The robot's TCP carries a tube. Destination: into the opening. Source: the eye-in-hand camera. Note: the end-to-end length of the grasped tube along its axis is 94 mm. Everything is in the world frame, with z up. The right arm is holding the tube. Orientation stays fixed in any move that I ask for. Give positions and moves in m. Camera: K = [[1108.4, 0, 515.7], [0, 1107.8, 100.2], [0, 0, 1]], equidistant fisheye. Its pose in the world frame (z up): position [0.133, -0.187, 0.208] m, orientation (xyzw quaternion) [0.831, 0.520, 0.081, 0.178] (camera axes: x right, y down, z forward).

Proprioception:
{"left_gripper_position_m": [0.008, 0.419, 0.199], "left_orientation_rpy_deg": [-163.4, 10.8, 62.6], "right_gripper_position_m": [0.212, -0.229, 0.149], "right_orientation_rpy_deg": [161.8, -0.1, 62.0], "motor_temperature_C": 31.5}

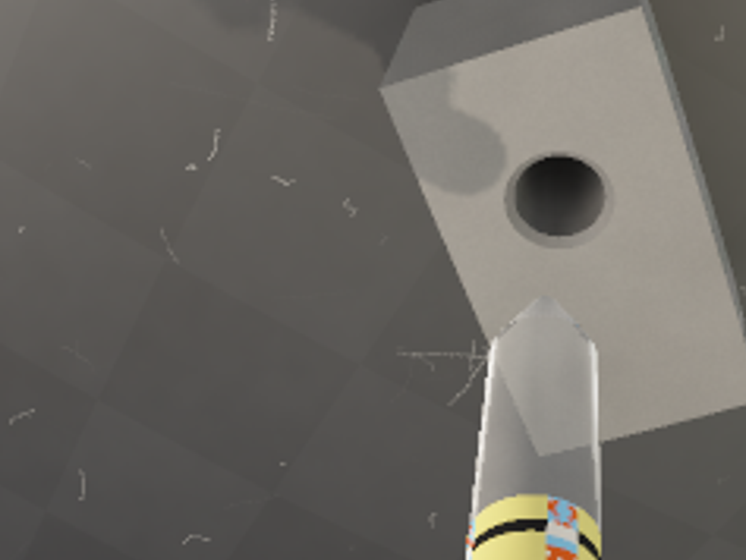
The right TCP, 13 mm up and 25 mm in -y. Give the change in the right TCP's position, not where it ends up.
[0.000, -0.025, 0.013]
